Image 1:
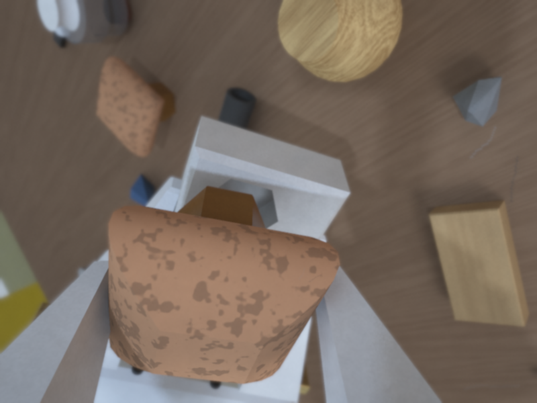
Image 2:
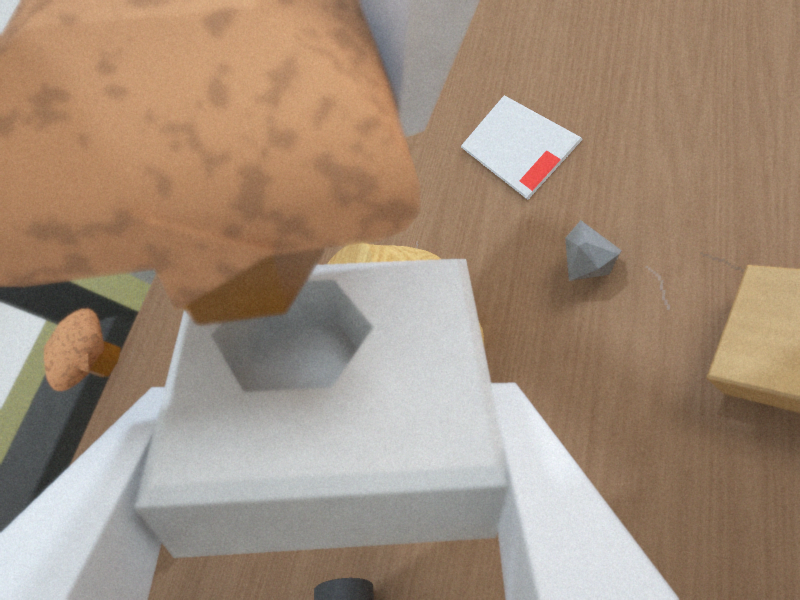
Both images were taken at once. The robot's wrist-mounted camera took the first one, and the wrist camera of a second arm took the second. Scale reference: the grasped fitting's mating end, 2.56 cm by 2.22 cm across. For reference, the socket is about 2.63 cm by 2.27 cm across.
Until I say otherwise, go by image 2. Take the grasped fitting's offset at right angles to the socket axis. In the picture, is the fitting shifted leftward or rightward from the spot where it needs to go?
It's shifted leftward.

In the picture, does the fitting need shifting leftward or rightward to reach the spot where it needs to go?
It needs shifting rightward.

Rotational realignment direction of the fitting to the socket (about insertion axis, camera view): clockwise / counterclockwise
clockwise

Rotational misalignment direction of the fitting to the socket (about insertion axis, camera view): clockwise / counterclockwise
counterclockwise

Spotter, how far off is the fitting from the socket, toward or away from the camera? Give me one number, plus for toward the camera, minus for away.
-6 mm

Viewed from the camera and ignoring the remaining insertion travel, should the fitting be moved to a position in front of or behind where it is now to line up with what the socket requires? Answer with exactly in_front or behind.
in_front

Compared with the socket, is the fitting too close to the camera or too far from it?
Too far

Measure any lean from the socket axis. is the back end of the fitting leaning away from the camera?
no
